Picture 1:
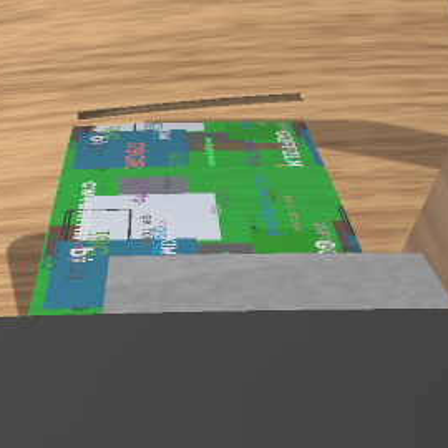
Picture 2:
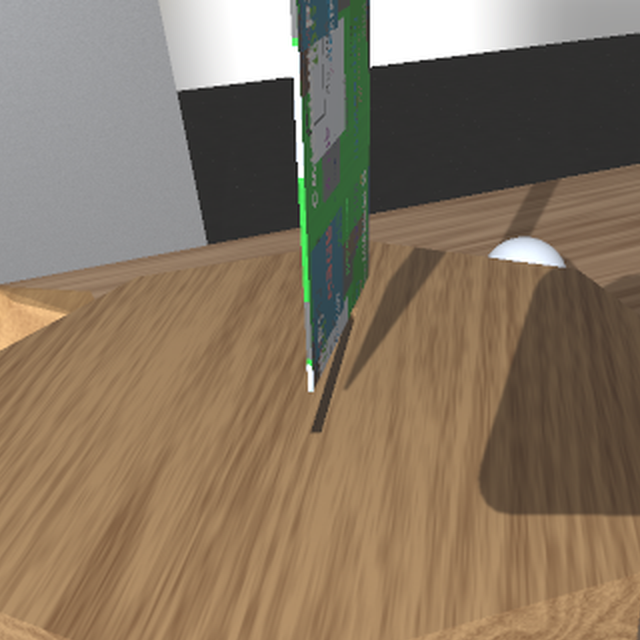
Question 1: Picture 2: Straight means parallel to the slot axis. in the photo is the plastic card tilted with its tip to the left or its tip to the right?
left
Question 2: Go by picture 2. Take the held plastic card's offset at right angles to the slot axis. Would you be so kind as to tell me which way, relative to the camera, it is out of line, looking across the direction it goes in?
Toward the camera
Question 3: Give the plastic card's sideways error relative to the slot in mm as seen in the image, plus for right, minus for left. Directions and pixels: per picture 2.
+2.1 mm
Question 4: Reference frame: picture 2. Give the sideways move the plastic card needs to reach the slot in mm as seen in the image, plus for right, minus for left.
-2.1 mm
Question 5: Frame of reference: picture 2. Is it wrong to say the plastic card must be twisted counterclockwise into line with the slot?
No
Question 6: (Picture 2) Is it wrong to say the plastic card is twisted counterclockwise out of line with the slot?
Yes
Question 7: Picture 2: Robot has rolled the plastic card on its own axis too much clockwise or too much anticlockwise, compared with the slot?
clockwise
